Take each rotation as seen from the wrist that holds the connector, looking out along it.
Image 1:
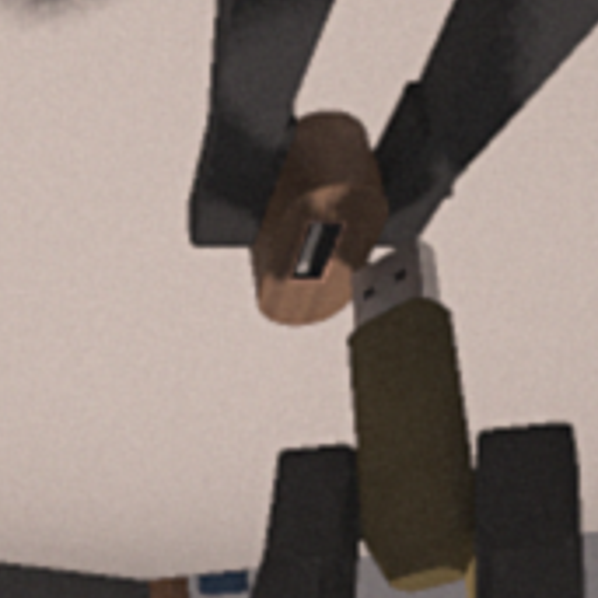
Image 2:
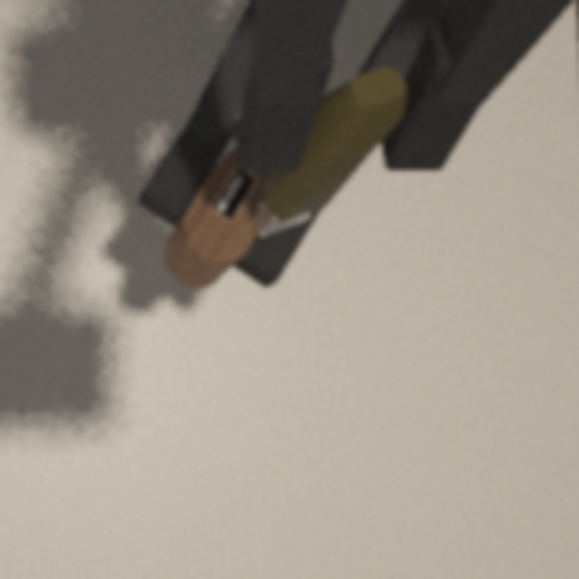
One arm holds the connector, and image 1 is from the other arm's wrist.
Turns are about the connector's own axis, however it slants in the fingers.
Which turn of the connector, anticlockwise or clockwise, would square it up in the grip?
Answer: clockwise
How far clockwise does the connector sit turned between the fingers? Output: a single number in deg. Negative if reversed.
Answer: -22.6
